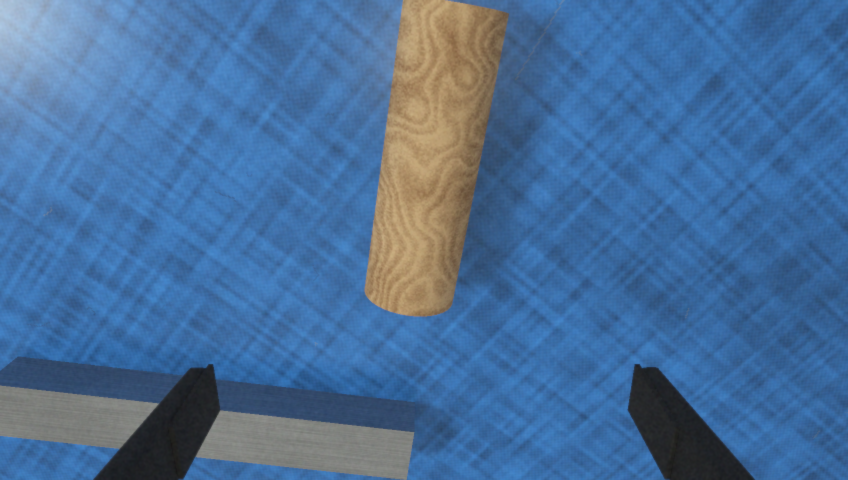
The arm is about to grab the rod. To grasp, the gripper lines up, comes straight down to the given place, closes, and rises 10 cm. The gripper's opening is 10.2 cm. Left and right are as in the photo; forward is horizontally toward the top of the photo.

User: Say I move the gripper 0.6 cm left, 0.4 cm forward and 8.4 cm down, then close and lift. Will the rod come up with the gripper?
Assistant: No.

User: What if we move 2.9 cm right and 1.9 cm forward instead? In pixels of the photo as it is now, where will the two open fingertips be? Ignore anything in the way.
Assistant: (330, 317) and (765, 317)

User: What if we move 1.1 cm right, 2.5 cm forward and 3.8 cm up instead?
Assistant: (187, 397) and (798, 397)

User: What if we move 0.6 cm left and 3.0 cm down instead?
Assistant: (230, 326) and (574, 326)

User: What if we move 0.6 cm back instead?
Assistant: (220, 406) and (627, 406)

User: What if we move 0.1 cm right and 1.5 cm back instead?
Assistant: (227, 437) and (625, 436)

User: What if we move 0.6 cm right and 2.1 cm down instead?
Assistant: (263, 342) and (624, 341)

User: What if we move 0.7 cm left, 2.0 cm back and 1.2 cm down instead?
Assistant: (217, 422) and (582, 421)
